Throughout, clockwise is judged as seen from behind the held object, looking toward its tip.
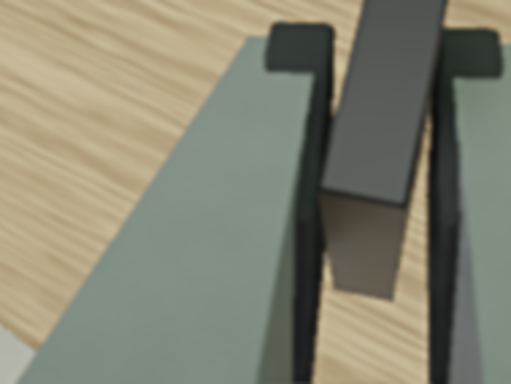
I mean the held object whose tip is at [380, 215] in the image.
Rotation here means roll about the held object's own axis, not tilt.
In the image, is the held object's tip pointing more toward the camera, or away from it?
Away

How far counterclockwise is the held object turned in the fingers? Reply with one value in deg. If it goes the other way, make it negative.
-10

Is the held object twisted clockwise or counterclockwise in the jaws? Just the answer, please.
Clockwise
